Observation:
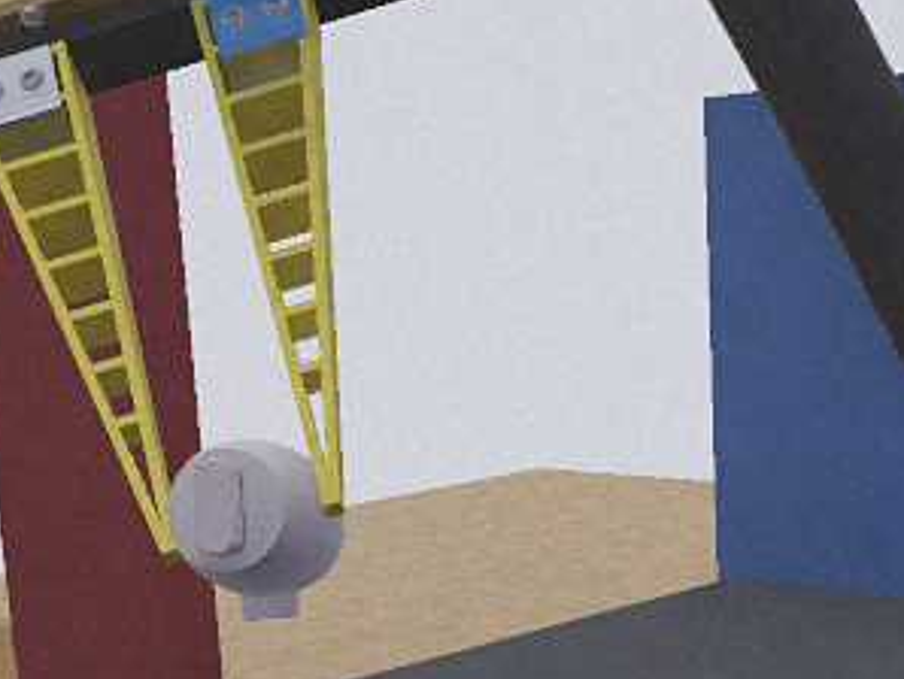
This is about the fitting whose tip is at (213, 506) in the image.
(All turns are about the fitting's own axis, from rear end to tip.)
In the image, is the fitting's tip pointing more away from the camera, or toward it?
toward

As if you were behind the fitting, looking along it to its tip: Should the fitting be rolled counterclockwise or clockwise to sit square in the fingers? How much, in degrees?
13.3° clockwise

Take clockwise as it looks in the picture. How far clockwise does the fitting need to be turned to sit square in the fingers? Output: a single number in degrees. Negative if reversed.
-13.3

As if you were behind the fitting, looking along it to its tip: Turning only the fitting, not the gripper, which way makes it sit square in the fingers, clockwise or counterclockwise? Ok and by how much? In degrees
13.3° clockwise
